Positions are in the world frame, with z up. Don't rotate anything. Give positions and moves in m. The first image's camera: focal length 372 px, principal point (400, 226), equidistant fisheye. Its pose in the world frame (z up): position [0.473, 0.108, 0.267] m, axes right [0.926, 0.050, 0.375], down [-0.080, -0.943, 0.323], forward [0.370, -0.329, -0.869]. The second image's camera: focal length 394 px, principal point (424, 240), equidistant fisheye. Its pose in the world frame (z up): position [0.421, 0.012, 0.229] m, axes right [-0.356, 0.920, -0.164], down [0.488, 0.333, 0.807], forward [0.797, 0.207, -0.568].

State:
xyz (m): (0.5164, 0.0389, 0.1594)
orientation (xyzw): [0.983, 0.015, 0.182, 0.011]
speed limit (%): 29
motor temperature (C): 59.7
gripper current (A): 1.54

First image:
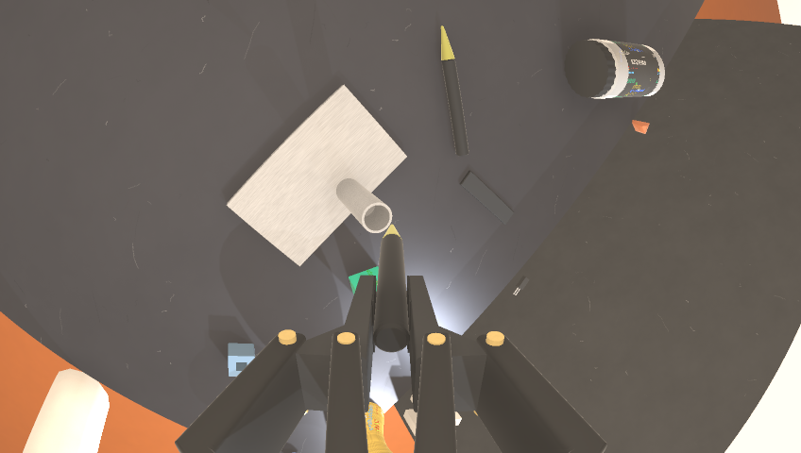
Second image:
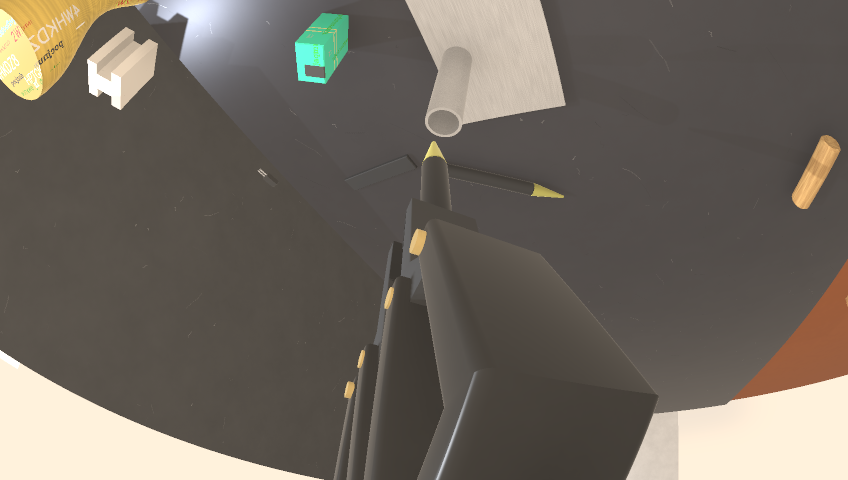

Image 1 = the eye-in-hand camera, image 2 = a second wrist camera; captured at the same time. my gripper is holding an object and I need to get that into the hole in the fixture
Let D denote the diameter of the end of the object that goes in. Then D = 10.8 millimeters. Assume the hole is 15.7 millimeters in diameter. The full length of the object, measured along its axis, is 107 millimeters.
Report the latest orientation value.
[0.983, 0.015, 0.182, 0.011]

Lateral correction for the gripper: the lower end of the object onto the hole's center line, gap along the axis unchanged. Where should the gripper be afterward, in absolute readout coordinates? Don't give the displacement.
(0.5116, 0.0402, 0.1594)

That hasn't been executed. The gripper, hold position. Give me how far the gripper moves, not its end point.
(0.0000, 0.0000, 0.0000)
